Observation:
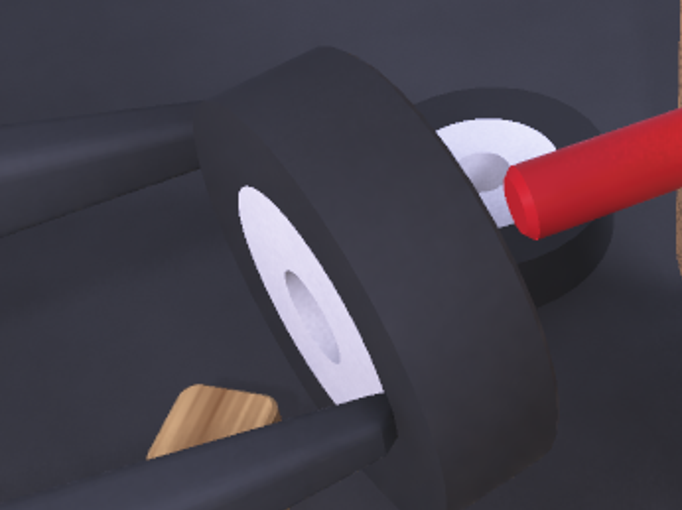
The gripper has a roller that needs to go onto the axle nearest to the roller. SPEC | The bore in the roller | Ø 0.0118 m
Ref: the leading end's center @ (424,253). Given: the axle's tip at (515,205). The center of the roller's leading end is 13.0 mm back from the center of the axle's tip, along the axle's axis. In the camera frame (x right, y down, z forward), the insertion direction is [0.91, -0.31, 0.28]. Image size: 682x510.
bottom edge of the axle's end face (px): (525,234)
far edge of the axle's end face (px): (508,208)
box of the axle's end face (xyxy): [503, 177, 527, 234]
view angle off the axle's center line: 76°
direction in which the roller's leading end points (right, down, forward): [0.80, -0.44, 0.40]
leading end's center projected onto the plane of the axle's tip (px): (528,216)
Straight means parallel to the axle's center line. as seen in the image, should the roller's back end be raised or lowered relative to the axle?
it should be raised.
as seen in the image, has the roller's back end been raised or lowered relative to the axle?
it's been lowered.
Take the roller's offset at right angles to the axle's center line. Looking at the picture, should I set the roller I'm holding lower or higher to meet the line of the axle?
higher
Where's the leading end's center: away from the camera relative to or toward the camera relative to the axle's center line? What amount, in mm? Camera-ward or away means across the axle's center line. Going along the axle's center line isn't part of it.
4.5 mm toward
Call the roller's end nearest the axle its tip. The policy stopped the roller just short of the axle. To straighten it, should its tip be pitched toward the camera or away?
Its tip should be pitched toward the camera.
